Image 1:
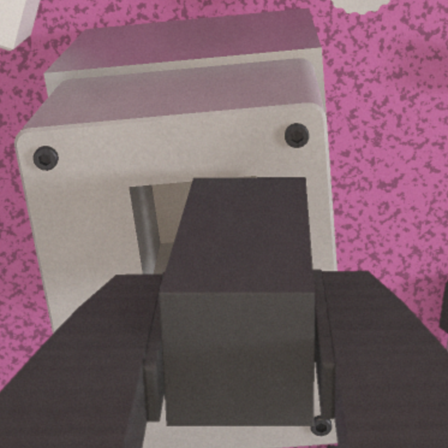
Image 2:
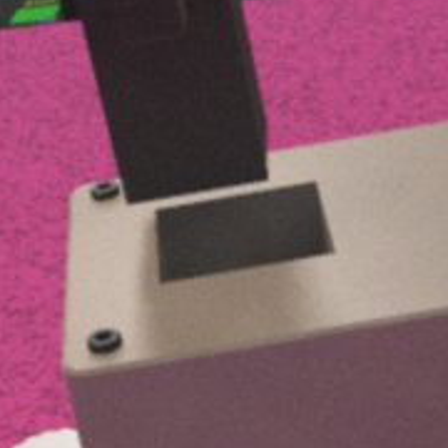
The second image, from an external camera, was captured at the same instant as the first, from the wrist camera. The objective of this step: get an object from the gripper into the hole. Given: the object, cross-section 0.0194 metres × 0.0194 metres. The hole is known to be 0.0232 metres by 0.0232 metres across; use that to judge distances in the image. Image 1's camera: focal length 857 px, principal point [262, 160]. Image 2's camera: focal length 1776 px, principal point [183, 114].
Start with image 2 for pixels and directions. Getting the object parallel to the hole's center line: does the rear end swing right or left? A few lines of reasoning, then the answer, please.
Tip at [199, 162]
10 mm back along its center line: [184, 98]
If it were straight, that would be at [187, 96]
The difference has a component of 2.8 px left
At about 7.29 px/mm, that's 2.8 / 7.29 = 0.4 mm
Its rear end leans asin(0.4 / 10) = 2° that way, so its tip points right
So: right

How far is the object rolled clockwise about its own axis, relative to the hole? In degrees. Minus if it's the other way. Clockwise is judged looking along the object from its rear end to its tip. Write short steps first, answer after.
Across its tip, its midline runs from [131, 174] to [267, 150]
Matched to the hole, that would run from [131, 177] to [267, 148]
So it's rolled about 4° clockwise
So: 4

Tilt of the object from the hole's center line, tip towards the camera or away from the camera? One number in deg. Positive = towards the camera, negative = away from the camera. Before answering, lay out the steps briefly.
Tip at [199, 162]
10 mm back along its center line: [184, 98]
If it were straight, that would be at [187, 96]
The difference has a component of 0.6 px towards the camera
At about 2.64 px/mm, that's 0.6 / 2.64 = 0.2 mm
Its rear end leans asin(0.2 / 10) = 1° that way, so its tip points away from the camera
So: -1

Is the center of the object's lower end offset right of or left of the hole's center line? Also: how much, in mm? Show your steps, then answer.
Tip at [199, 162], hole at [241, 230]
Gap along the axis ≈ 6.6 mm
Pushed straight in, it lands at [207, 205]
Its miss has a component of 28.9 px left
Scale that way ≈ 7.24 px/mm
Offset = 28.9 / 7.24 = 4.0 mm
So: left, 4.0 mm

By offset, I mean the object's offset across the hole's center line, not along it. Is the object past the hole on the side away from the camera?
Yes

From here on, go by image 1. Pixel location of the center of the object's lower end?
[250, 229]

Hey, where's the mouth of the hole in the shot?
[199, 239]

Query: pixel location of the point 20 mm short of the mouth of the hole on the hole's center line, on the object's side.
[192, 292]

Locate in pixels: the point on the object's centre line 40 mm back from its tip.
[239, 346]

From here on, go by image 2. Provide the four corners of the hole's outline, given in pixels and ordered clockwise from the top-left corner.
[154, 209], [316, 180], [335, 253], [159, 284]

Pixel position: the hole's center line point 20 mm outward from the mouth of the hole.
[216, 94]

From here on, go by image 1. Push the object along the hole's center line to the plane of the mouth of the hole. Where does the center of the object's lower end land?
[250, 214]

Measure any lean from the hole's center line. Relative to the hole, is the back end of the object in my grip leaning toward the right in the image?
No

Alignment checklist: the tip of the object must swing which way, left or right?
left
